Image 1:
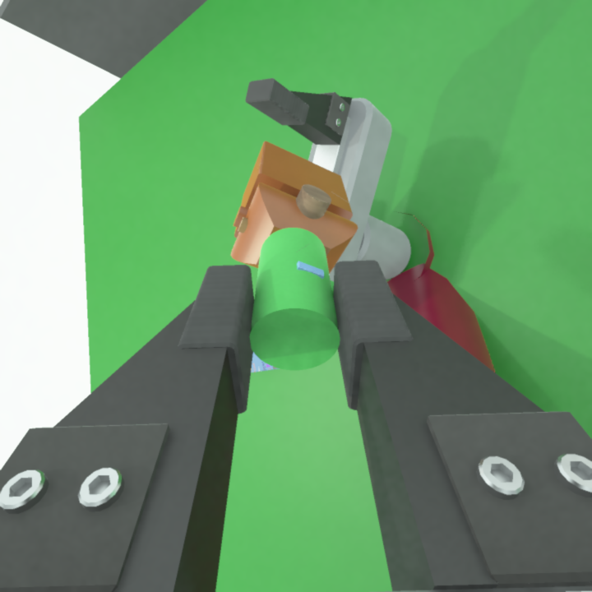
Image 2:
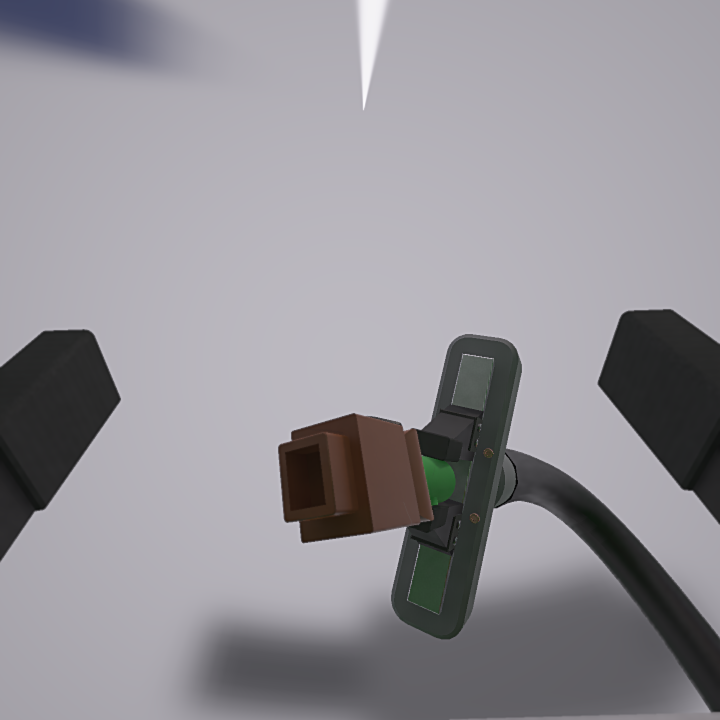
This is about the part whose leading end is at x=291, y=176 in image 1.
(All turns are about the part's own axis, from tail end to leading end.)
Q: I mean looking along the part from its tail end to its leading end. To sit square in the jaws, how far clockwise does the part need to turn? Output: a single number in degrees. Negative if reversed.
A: -26
